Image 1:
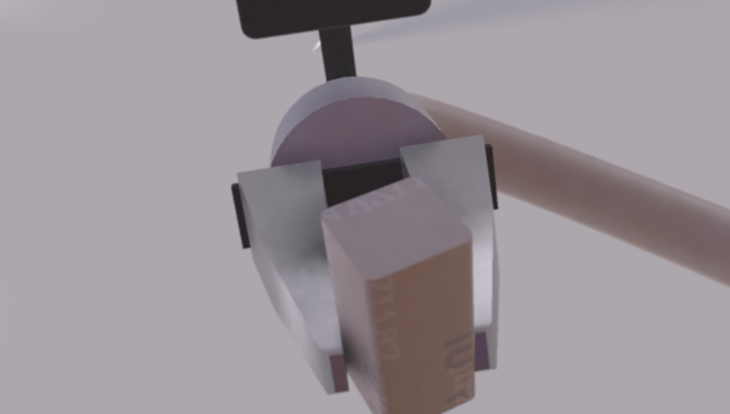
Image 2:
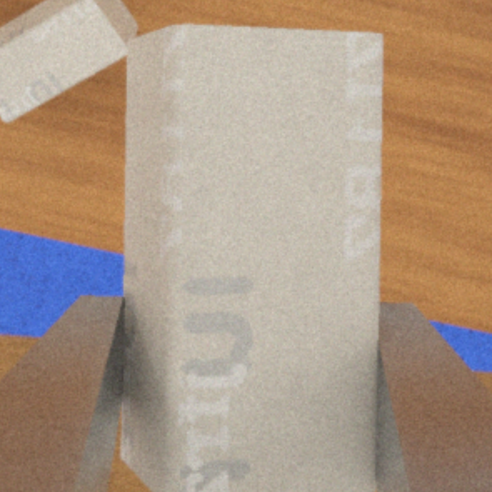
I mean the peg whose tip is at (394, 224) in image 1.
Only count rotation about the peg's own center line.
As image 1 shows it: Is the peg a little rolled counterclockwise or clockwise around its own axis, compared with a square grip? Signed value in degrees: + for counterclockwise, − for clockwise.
19
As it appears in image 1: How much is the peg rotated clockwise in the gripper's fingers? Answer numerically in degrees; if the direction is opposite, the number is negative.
-19
